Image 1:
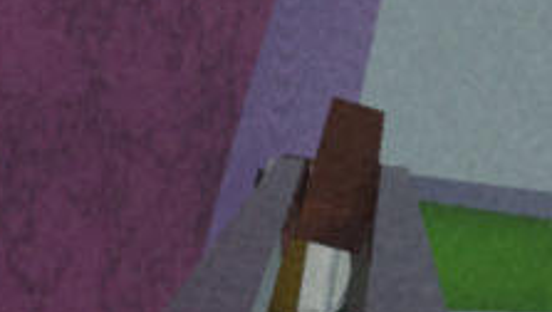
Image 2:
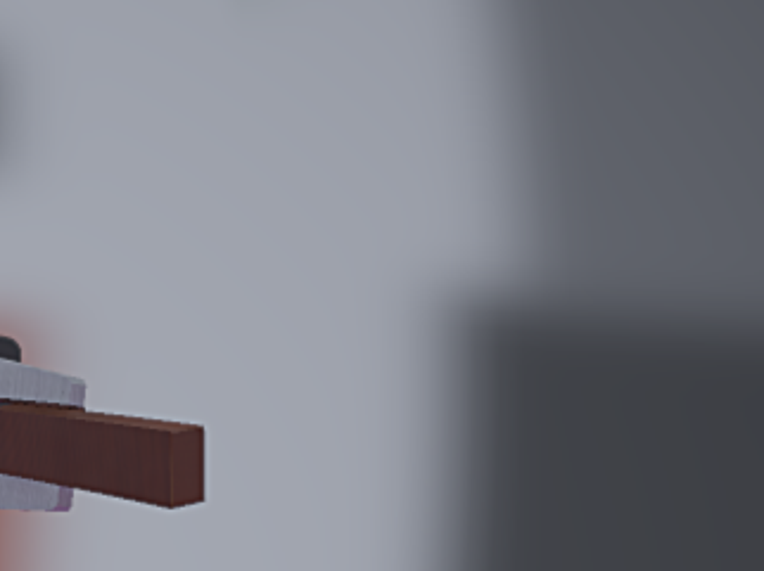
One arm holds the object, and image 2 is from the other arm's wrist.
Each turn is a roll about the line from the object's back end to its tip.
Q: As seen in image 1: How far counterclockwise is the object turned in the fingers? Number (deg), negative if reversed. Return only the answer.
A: -13

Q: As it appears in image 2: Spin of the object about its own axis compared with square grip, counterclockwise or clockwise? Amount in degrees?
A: 13° counterclockwise

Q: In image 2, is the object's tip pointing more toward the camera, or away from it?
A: Toward

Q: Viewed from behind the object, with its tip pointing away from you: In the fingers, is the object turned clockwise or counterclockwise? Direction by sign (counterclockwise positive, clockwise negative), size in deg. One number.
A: -13

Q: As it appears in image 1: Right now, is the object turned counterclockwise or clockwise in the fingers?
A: Clockwise
